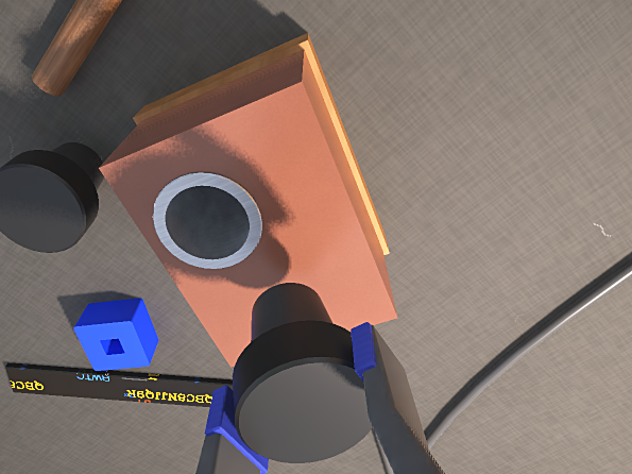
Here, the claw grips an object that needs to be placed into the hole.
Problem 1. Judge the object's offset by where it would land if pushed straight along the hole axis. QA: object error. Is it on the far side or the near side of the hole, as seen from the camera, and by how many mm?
Far side, 17 mm
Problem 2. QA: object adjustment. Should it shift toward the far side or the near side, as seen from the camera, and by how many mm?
Near side, 17 mm
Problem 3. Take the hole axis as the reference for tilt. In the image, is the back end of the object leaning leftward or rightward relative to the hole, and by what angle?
Rightward, 9.7°
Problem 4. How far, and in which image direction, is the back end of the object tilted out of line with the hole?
9.7° to the right
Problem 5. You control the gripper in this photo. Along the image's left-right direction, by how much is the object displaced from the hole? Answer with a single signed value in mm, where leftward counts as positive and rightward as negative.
-33 mm
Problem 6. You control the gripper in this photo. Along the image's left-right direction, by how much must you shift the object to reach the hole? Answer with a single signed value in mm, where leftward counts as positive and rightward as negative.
+33 mm
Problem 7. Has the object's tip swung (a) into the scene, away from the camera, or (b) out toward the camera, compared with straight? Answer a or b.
a
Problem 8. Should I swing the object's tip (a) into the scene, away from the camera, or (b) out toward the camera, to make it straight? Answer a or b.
b
